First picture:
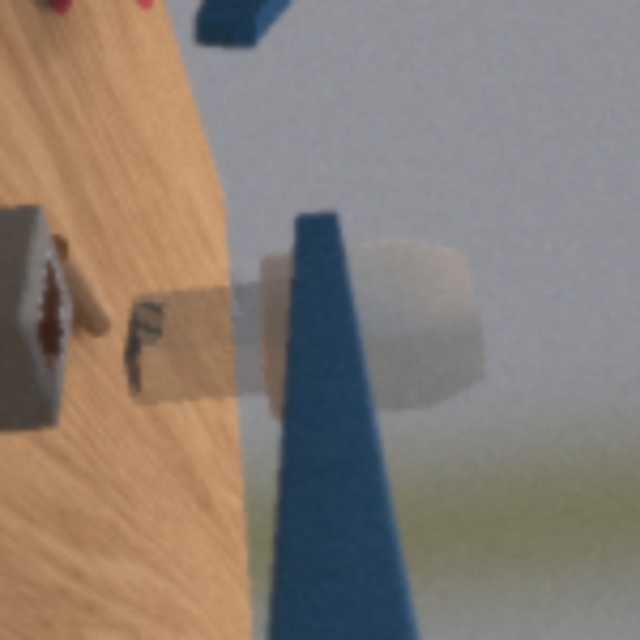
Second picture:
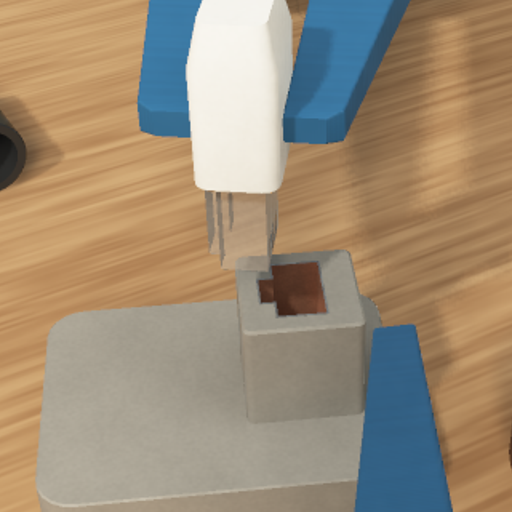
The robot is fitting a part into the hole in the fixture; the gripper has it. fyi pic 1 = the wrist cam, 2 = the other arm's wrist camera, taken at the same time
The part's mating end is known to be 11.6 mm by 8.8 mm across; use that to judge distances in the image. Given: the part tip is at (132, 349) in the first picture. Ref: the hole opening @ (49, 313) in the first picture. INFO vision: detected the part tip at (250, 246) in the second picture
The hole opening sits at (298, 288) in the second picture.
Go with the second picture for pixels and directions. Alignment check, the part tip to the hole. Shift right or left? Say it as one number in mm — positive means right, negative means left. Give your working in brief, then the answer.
Leading end at (250, 246), hole at (298, 288)
Gap along the axis ≈ 8.0 mm
Pushed straight in, it lands at (252, 290)
Its miss has a component of 45.6 px left
Scale that way ≈ 6.85 px/mm
Offset = 45.6 / 6.85 = 6.7 mm
Answer: 6.7

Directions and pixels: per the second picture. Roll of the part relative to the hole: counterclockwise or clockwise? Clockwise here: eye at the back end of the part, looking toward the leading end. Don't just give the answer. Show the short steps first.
Across its leading end, its midline runs from (219, 244) to (281, 248)
Matched to the hole, that would run from (219, 248) to (281, 244)
So it's rolled about 12° clockwise
Answer: Clockwise
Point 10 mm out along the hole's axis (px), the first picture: (140, 304)
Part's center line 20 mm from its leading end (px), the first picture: (310, 331)
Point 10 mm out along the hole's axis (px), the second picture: (297, 233)
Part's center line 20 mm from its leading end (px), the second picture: (244, 125)
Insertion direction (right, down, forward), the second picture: [0.00, 0.80, 0.60]
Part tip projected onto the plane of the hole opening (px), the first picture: (62, 356)

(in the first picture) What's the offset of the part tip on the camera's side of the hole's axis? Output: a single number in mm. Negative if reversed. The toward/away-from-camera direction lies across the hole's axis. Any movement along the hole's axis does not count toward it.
-4.6

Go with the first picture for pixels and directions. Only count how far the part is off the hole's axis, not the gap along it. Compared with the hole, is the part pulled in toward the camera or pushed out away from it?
Pushed out
